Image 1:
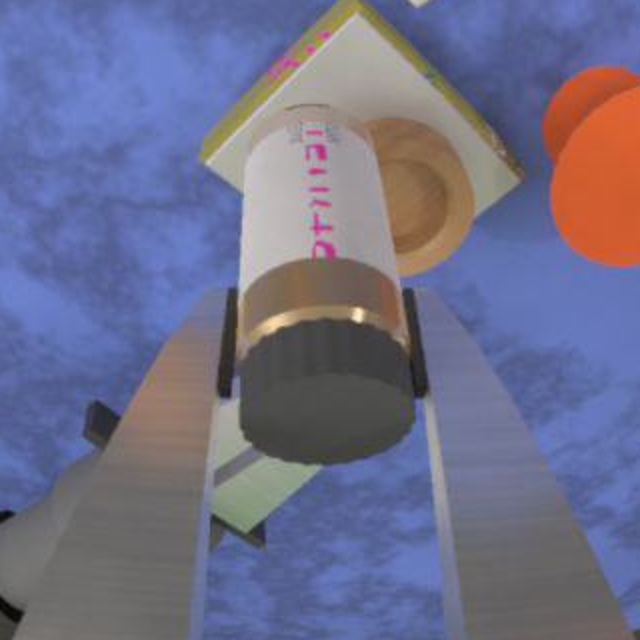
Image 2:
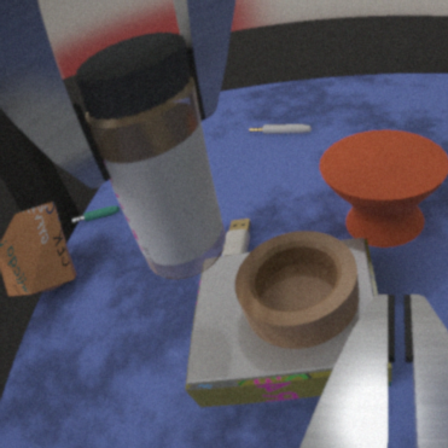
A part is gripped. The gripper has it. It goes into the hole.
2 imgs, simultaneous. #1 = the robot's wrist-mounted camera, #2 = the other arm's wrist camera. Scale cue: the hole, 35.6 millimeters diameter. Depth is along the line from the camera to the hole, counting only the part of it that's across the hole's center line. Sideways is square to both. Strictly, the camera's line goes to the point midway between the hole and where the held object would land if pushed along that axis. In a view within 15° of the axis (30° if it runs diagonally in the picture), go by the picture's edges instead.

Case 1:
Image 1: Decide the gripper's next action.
Swing the part's back end 8° towards the camera, pivoting on its leading end. Shift the part 21.7 mm right and 35.7 mm away from the camera. Then slide it straight in.

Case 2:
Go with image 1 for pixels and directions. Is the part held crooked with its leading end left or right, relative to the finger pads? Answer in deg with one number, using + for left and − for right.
2
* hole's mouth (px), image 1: [395, 213]
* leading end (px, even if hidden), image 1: [310, 153]
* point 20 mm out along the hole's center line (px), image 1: [403, 250]
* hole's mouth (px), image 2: [294, 273]
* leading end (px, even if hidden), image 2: [186, 248]
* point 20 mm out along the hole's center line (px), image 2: [285, 238]
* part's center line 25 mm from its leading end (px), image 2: [170, 202]
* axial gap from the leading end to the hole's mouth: 19.4 mm
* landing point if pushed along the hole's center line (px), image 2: [202, 279]
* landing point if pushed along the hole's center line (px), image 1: [309, 123]

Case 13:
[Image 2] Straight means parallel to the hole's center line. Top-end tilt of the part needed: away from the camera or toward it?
The top end needs tilting 7° away from the camera.
